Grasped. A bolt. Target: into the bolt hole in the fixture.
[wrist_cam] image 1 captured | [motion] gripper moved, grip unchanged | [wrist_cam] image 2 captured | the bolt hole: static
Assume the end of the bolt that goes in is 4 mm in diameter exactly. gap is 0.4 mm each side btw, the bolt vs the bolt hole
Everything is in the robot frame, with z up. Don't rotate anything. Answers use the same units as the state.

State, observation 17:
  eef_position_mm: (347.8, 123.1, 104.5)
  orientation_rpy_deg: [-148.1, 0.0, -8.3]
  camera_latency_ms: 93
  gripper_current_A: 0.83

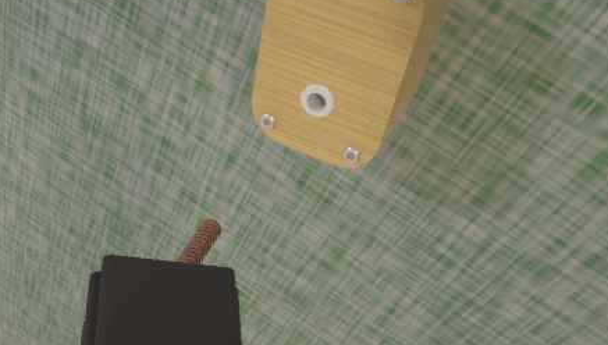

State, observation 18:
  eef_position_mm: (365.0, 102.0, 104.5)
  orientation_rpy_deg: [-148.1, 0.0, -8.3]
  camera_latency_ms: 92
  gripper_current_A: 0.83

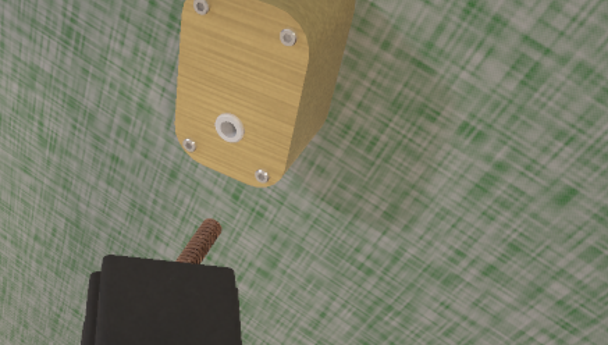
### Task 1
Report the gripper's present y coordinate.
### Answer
102.0 mm

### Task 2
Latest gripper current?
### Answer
0.83 A

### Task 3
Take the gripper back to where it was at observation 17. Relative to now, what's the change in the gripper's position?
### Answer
(-17.2, 21.1, 0.0)
